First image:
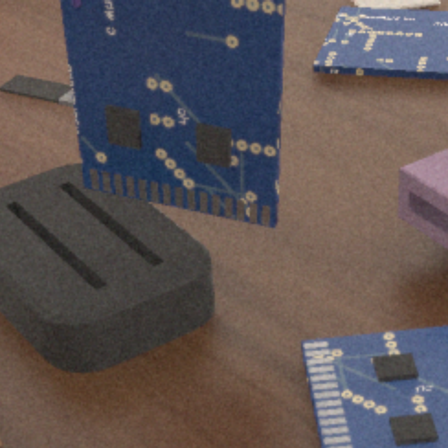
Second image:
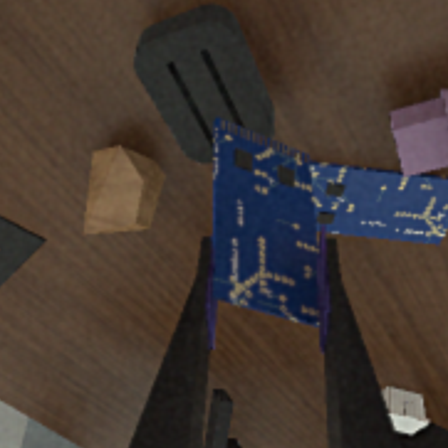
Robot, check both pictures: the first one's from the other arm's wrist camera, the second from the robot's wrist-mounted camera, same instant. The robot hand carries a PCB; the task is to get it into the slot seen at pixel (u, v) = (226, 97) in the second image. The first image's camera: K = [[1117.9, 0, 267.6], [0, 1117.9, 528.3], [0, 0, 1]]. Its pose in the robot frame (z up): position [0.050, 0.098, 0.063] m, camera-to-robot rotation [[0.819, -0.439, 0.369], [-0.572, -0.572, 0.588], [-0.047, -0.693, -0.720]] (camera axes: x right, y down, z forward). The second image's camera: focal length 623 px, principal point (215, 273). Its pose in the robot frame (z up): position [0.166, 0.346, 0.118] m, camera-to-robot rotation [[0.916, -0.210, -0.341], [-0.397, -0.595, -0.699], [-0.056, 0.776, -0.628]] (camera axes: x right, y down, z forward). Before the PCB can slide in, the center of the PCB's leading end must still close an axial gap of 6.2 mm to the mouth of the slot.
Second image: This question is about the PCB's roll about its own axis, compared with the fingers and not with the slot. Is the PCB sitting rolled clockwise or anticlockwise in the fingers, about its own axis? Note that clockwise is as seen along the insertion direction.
Clockwise
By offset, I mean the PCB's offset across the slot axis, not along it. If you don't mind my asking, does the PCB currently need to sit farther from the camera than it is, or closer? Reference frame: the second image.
closer
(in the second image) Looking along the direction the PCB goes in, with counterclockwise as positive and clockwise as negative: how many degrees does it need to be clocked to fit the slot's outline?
-37.8°
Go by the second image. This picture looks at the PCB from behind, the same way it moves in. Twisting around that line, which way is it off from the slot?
Counterclockwise.
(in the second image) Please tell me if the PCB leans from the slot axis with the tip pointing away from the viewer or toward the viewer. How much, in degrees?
Toward, 7.5°
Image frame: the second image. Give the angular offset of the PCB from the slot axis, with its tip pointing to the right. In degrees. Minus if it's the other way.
-2.4
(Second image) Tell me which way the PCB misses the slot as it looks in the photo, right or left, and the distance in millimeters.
Right, 11.1 millimeters
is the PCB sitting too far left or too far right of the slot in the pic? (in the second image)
too far right
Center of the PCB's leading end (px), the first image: (179, 205)
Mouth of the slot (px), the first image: (108, 221)
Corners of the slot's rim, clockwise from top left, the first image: (58, 185), (69, 181), (165, 261), (153, 266)
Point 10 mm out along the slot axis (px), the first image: (99, 165)
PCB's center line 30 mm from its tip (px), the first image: (170, 20)
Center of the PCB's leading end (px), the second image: (263, 137)
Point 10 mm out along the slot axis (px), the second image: (224, 119)
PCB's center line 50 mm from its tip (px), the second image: (269, 286)
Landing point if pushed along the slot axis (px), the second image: (263, 124)
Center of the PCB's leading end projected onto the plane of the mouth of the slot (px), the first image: (183, 240)
